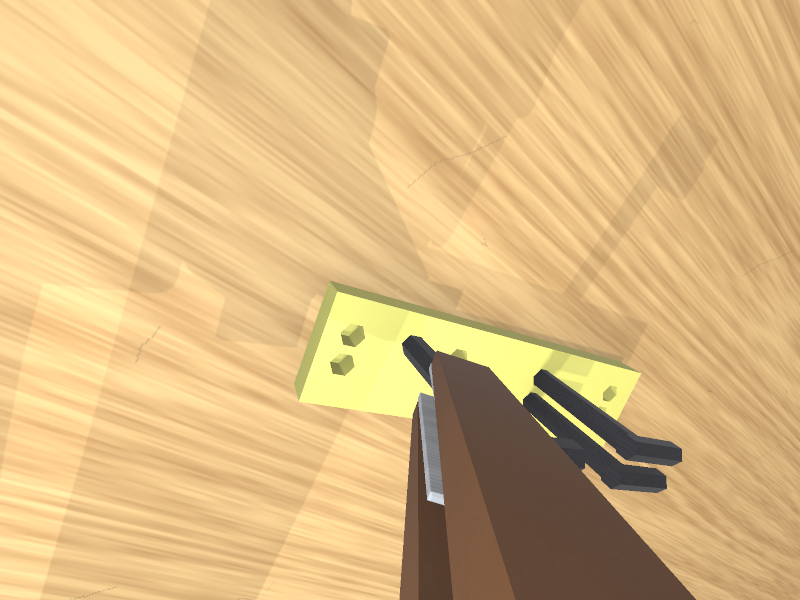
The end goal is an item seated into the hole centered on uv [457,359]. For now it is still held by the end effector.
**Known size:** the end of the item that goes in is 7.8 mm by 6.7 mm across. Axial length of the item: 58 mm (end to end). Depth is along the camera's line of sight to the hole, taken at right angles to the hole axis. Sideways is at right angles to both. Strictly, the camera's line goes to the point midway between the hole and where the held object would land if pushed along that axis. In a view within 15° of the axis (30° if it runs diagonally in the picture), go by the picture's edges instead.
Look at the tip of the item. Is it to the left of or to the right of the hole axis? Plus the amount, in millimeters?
left, 7.7 mm

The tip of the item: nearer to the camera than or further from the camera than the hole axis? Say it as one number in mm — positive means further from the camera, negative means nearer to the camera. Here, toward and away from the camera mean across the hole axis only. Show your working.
Leading end at (411, 344), hole at (457, 359)
Gap along the axis ≈ 7.4 mm
Pushed straight in, it lands at (403, 335)
Its miss has a component of 54.5 px nearer to the camera
Scale that way ≈ 2.36 px/mm
Offset = 54.5 / 2.36 = 23.1 mm
Answer: -23.1

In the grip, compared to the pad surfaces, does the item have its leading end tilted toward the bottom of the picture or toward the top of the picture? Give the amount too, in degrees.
0 deg
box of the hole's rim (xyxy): [448, 349, 467, 369]
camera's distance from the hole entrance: 16.0 cm
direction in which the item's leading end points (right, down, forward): [-0.34, -0.32, 0.88]
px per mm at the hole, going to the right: 2.8
